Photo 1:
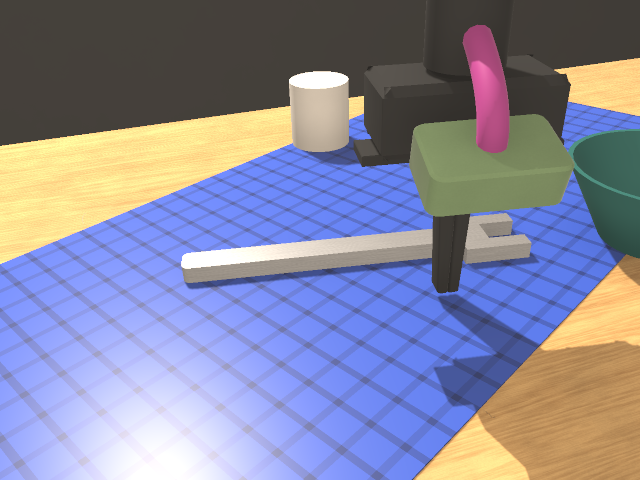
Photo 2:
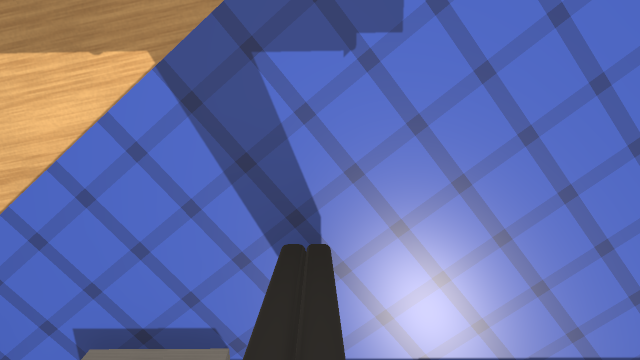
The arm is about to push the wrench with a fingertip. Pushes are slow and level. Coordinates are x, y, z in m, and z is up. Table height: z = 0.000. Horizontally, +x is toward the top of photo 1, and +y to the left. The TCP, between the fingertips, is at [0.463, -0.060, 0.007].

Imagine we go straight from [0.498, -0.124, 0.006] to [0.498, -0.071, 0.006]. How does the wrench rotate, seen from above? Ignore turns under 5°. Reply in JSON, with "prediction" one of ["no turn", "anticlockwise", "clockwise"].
{"prediction": "no turn"}

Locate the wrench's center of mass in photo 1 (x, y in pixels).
[370, 249]
